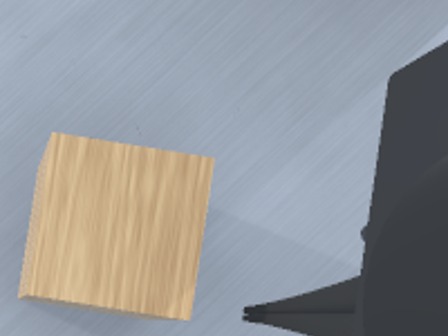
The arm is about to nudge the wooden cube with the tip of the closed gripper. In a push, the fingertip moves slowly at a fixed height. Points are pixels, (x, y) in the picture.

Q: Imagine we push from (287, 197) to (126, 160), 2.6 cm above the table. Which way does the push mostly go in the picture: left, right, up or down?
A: left

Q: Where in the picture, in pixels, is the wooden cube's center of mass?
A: (105, 236)

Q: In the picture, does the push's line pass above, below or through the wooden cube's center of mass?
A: Above it

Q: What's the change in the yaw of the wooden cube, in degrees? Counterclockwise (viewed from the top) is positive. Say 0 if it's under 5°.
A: 33
